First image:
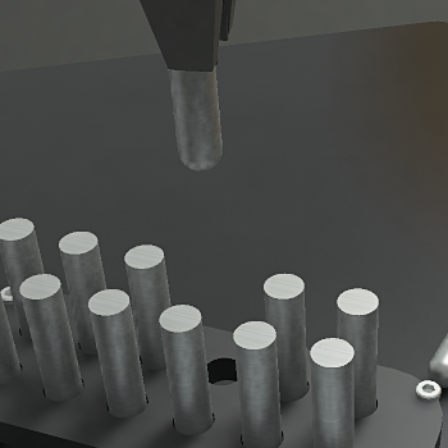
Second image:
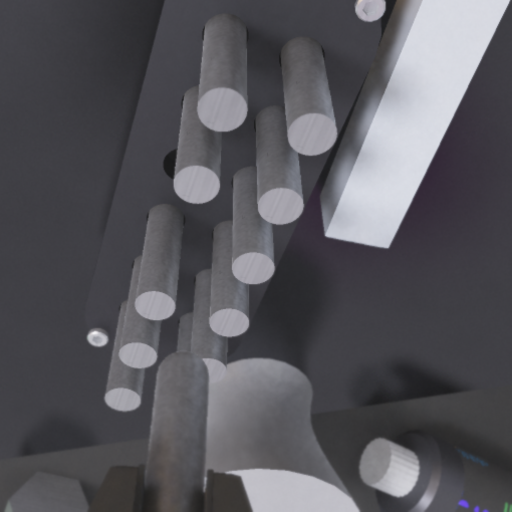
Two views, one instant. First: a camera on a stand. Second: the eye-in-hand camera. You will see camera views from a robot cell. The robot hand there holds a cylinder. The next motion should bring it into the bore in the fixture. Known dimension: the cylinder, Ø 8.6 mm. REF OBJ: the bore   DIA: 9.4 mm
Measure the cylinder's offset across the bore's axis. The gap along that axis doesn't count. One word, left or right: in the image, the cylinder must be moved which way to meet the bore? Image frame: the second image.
left
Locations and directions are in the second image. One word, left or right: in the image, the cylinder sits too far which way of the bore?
right
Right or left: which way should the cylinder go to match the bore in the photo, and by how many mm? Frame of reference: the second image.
Left, 4 mm
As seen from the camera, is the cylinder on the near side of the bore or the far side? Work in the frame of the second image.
near
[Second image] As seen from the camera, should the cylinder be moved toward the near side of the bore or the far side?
far
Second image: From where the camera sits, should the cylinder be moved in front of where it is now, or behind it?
behind
